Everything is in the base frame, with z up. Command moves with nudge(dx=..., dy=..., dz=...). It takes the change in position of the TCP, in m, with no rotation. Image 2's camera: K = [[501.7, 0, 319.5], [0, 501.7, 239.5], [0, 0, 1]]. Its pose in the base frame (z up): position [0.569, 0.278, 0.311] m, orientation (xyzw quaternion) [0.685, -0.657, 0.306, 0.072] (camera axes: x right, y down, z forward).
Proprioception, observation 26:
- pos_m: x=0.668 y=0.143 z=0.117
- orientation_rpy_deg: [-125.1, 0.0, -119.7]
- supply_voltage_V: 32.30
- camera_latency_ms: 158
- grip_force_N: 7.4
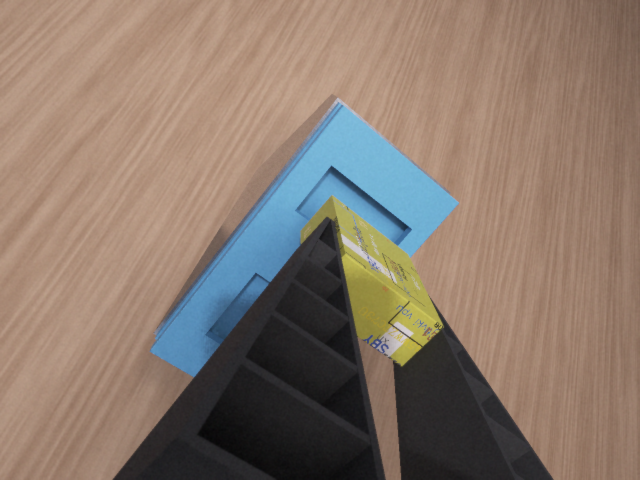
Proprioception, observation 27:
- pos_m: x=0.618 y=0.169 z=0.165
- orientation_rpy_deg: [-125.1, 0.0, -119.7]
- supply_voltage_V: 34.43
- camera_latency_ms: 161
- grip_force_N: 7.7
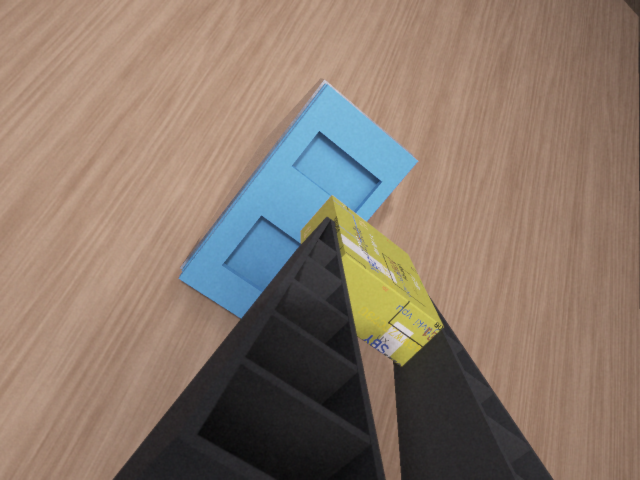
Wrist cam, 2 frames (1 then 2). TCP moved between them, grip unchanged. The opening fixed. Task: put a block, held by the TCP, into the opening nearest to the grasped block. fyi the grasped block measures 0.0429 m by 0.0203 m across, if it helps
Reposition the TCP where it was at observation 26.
nudge(dx=0.050, dy=-0.026, dz=-0.048)
